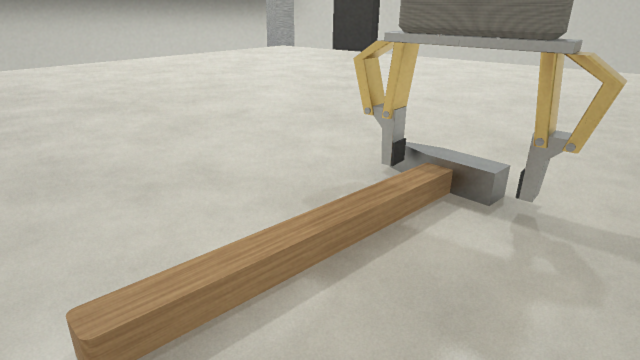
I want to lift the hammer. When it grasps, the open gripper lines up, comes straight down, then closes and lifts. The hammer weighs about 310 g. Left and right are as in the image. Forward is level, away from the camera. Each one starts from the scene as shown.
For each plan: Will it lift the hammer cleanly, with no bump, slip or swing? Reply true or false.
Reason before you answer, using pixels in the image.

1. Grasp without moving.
Open fingertips: [398, 163] and [519, 193]
Their height above the table: 12 mm
Way in: clear.
The fingers overlap it by 10 mm from their tips.
Width at the pads: 55 mm
Once gripped, the pads press on it about 10° from head-on.
Weight: about 310 g
Center of mass: [436, 177], 10 mm horizontally from the middle of where it's gripped
The pads can hold that.
Answer: true

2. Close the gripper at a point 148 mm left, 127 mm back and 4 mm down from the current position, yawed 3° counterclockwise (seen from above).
Open fingertips: [106, 266] and [241, 350]
Their height above the table: 9 mm
Way in: clear.
The fingers overlap it by 8 mm from their tips.
Width at the pads: 22 mm
Once gripped, the pads press on it about 10° from head-on.
Weight: about 310 g
Center of mass: [436, 177], 188 mm horizontally from the middle of where it's gripped
That's more twist than the pads can resist.
Answer: false

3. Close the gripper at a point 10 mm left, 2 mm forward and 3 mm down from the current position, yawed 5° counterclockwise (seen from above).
Open fingertips: [381, 167] and [501, 194]
Their height above the table: 10 mm
Way in: clear.
The fingers overlap it by 13 mm from their tips.
Width at the pads: 51 mm
Once gripped, the pads press on it about 10° from head-on.
Weight: about 310 g
Center of mass: [436, 177], 11 mm horizontally from the middle of where it's gripped
The pads can hold that.
Answer: true

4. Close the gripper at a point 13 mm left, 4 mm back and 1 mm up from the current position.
Open fingertips: [381, 163] and [500, 194]
Their height above the table: 13 mm
Way in: clear.
The fingers overlap it by 3 mm from their tips.
Width at the pads: 21 mm
Once gripped, the pads press on it head-on.
Weight: about 310 g
Center of mass: [436, 177], 7 mm horizontally from the middle of where it's gripped
The pads can hold that.
Answer: true

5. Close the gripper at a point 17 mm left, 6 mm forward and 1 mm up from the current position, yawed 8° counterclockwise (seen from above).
Open fingertips: [370, 161] and [490, 185]
Their height above the table: 13 mm
Way in: a finger hits the hammer at [497, 168].
Answer: false

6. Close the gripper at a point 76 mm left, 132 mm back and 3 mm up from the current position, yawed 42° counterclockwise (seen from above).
Open fingertips: [242, 303] and [462, 297]
Their height above the table: 15 mm
Way in: clear.
Between the pads: nothing. They close 13 mm to the side of it.
Answer: false

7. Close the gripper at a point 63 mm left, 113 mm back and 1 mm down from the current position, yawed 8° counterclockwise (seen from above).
Open fingertips: [298, 251] and [484, 314]
Their height above the table: 12 mm
Way in: a finger hits the hammer at [285, 249].
Answer: false

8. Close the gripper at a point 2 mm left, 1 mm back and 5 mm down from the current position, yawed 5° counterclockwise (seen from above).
Open fingertips: [393, 172] and [516, 200]
Their height above the table: 7 mm
Way in: clear.
The fingers overlap it by 15 mm from their tips.
Width at the pads: 52 mm
Once gripped, the pads press on it about 10° from head-on.
Weight: about 310 g
Center of mass: [436, 177], 11 mm horizontally from the middle of where it's gripped
The pads can hold that.
Answer: true
